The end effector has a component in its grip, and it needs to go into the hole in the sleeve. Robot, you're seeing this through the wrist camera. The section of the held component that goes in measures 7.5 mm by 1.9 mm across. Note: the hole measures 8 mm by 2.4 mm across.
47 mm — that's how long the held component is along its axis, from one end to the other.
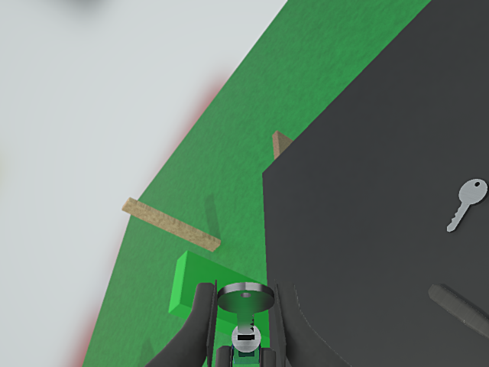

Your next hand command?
It's lined up and straight, so slide it straight in.
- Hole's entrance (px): (246, 337)
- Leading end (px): (246, 332)
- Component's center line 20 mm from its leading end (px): (246, 315)
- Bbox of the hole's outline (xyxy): [237, 334, 254, 340]
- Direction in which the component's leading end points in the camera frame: [0.01, 0.65, 0.76]
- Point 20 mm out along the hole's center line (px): (246, 321)
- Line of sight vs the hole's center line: 19 deg
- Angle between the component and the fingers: 57 deg
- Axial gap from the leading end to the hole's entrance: 6 mm
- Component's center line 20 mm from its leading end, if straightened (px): (246, 315)
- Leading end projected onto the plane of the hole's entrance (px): (246, 337)
